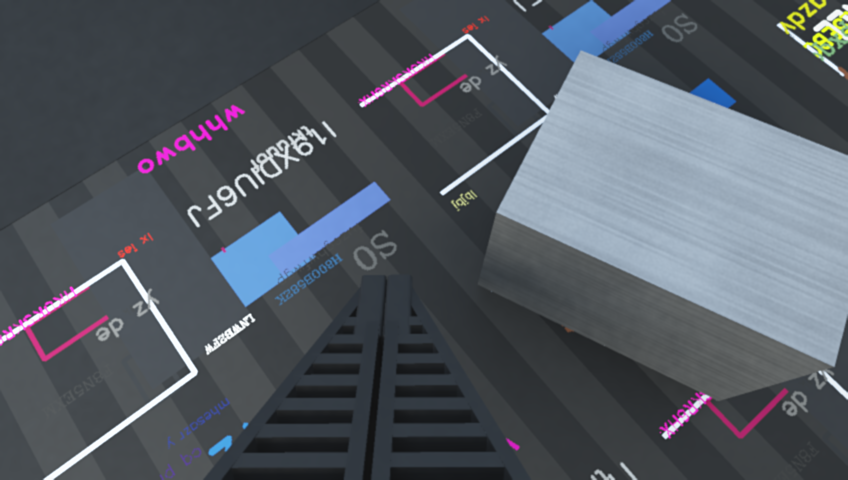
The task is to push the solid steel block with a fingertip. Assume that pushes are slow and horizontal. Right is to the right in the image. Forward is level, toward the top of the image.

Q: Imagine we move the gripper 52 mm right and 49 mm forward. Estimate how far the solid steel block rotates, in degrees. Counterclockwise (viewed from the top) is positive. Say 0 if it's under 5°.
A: -30
